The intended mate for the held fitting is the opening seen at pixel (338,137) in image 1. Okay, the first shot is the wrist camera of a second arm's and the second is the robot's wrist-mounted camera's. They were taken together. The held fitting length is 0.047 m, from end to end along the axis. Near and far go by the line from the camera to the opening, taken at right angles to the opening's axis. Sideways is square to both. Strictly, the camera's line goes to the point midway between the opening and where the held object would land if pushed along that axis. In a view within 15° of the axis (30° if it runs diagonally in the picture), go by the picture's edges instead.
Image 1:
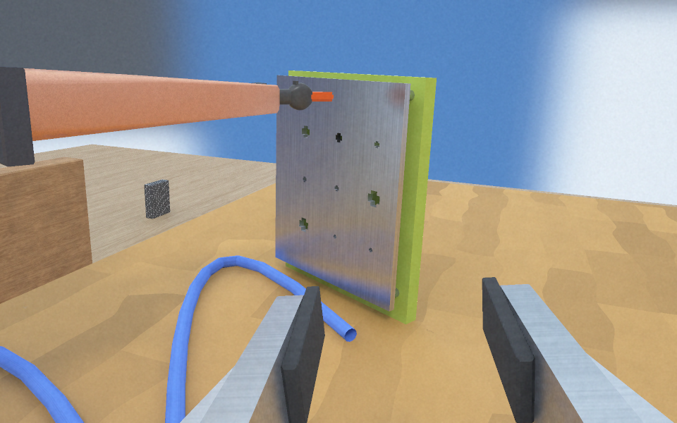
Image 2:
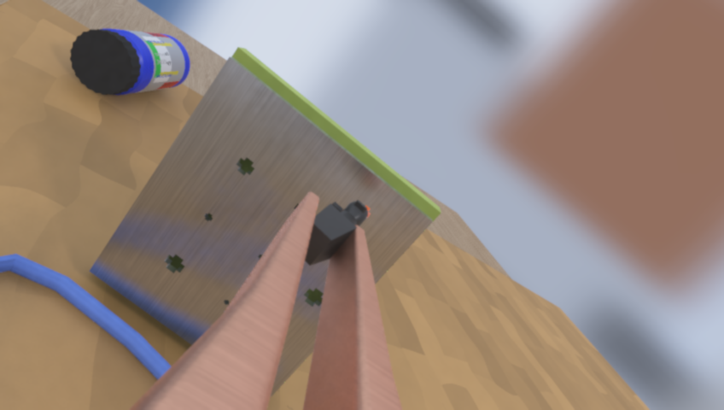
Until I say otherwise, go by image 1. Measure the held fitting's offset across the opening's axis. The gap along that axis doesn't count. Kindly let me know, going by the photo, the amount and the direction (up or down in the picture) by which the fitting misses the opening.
Up, 19.7 mm
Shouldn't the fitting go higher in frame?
No
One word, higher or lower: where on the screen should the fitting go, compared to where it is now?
lower
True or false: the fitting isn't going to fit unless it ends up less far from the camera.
False
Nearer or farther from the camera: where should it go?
farther
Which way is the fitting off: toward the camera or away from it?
Toward the camera, 19.4 mm.
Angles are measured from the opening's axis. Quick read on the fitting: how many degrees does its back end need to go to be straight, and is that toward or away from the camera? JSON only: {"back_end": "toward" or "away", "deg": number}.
{"back_end": "toward", "deg": 13}
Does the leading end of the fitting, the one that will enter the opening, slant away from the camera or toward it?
toward
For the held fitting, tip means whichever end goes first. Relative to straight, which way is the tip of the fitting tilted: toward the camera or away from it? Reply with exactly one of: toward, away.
toward
